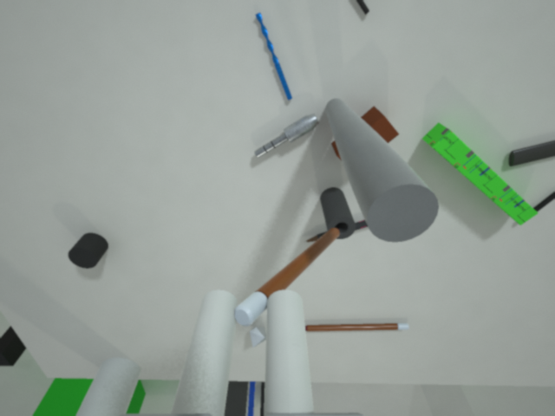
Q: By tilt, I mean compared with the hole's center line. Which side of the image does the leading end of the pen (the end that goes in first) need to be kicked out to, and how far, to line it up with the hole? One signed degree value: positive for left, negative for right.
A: 17°

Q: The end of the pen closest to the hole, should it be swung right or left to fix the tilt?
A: It should be swung left.

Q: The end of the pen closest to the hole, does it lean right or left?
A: It leans right.

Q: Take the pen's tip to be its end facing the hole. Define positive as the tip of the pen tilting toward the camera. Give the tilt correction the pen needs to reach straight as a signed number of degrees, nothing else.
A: 30

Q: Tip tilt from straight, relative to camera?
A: 30° away from the camera.

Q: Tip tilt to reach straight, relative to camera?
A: 30° toward the camera.

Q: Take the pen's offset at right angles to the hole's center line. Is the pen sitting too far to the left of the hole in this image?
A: Yes

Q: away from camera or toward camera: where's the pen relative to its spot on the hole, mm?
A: toward camera, 7 mm

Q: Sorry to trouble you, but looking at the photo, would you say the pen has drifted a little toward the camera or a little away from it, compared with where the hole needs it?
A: toward

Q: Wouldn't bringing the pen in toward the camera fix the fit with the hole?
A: No
